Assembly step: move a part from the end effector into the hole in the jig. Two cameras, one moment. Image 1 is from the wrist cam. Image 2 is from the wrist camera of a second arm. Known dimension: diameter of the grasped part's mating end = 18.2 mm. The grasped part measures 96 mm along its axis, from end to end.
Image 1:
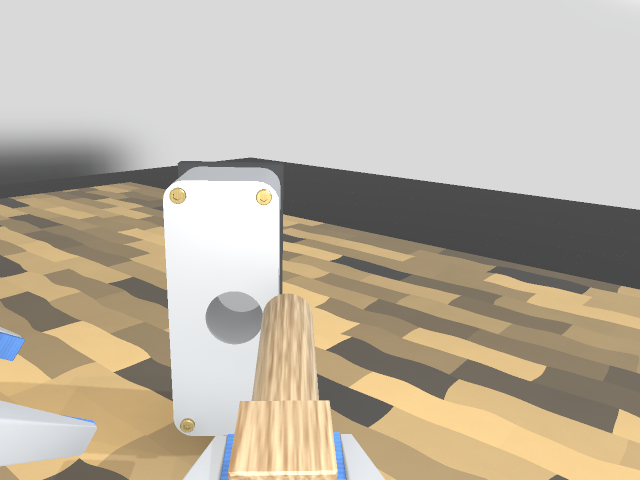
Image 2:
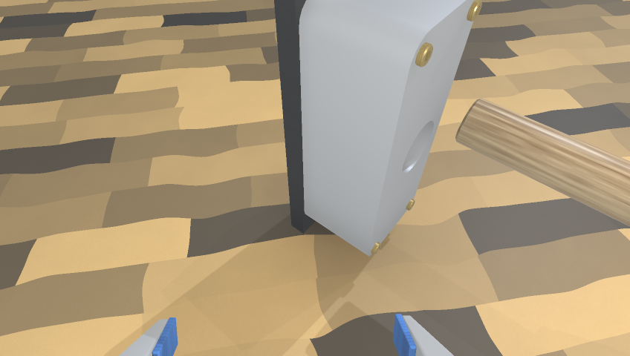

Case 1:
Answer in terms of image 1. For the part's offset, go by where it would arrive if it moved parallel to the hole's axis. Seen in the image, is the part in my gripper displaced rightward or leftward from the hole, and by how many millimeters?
Rightward, 19.6 mm
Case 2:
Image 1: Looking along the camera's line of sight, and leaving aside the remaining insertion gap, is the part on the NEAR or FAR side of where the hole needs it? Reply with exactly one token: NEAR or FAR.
NEAR
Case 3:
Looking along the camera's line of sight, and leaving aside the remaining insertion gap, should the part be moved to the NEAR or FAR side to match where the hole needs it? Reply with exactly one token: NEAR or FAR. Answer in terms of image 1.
FAR
